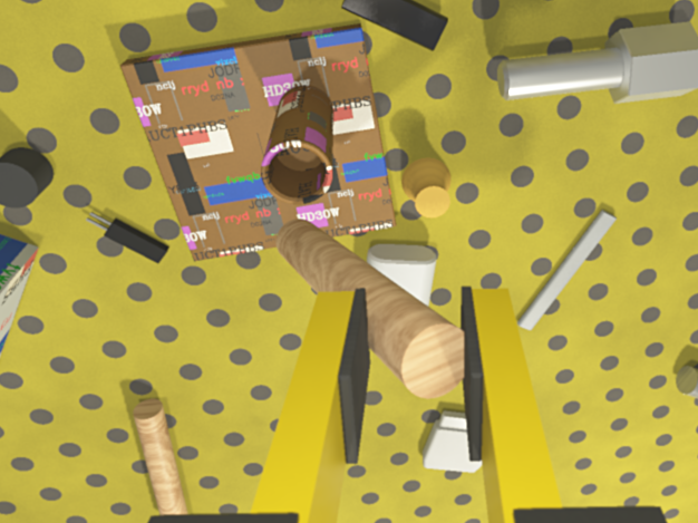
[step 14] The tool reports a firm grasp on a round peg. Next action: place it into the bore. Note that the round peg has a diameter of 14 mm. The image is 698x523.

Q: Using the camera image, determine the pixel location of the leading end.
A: x=298, y=240

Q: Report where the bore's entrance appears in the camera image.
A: x=296, y=174

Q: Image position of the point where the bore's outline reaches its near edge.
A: x=300, y=148

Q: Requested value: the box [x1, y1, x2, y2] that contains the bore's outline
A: [267, 148, 325, 199]

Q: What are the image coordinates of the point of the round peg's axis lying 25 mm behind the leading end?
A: x=321, y=260

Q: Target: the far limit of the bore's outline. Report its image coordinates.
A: x=293, y=199

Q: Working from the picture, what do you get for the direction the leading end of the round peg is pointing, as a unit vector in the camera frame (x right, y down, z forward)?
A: [-0.46, -0.17, 0.87]

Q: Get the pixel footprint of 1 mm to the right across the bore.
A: 3.2

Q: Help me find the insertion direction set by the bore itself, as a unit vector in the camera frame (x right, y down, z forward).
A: [-0.13, -0.46, 0.88]

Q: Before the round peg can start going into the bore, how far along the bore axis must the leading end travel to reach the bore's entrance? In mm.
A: 10.5 mm

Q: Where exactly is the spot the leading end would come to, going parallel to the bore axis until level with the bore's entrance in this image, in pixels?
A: x=300, y=223

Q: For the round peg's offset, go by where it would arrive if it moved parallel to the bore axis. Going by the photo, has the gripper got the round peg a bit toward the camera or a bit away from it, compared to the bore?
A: A bit away from the camera, 17.9 mm.

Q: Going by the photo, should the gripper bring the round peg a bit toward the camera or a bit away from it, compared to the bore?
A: A bit toward the camera, 17.9 mm.

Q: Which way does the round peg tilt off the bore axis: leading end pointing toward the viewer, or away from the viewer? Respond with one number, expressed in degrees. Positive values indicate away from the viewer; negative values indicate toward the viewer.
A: 20

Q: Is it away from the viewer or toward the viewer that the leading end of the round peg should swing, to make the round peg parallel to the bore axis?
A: Toward
